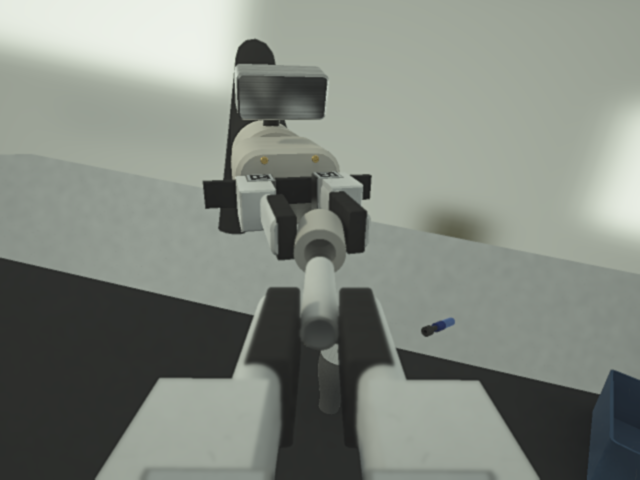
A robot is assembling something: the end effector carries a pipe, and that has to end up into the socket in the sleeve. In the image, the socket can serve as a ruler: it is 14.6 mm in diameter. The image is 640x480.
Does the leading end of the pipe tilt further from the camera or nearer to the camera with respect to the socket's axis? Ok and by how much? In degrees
further, 6.0°
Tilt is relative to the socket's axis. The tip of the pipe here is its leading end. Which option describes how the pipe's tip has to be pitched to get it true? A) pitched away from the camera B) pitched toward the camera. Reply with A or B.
B
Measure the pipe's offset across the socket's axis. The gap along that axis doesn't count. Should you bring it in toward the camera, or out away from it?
Out away from it
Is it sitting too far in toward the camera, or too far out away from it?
Too far in toward the camera
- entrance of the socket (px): (319, 253)
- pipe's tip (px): (319, 270)
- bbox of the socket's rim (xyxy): [303, 238, 336, 268]
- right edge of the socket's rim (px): (336, 253)
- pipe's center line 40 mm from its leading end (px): (319, 319)
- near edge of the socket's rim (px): (320, 238)
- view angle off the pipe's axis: 21.3°
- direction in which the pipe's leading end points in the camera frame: [0.00, -0.29, 0.96]
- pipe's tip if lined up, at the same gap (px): (319, 275)
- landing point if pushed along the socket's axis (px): (320, 249)
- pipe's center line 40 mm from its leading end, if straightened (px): (319, 331)
